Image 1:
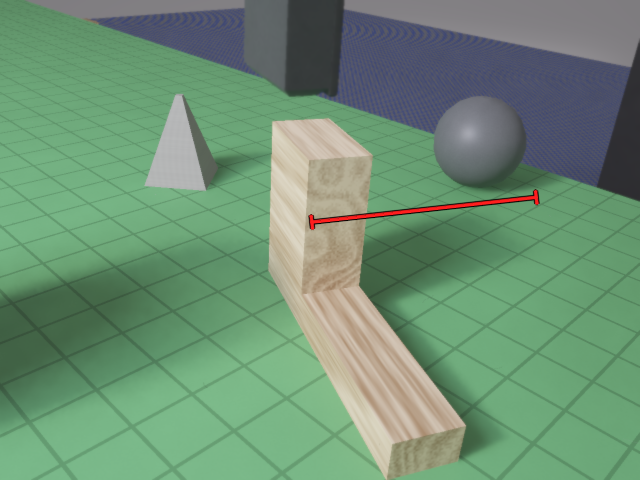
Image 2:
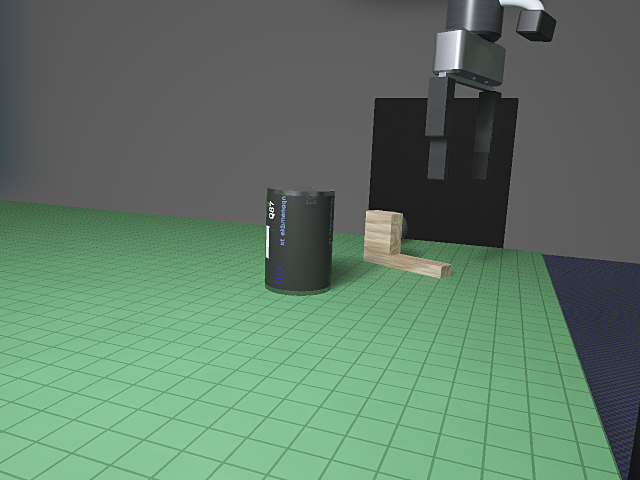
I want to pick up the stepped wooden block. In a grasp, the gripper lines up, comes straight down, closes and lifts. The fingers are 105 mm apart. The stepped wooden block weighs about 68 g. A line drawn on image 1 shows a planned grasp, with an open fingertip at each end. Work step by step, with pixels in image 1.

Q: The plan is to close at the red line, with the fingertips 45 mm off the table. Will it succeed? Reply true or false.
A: Open fingertips: (311, 222) and (536, 197)
Way in: a finger hits the stepped wooden block at (318, 159).
Answer: false
